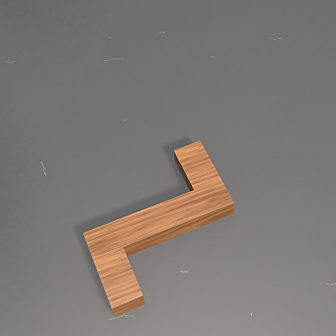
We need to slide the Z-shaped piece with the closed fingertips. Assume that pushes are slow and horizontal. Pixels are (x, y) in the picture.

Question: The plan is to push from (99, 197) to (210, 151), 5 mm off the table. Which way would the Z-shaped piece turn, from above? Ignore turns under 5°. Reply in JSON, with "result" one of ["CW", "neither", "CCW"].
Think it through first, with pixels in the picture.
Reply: In the picture, it goes mostly right.
The center of mass is at (160, 222).
The push's line passes above the center of mass.
Pushing right, above the center of mass, turns it clockwise.
Answer: {"result": "CW"}
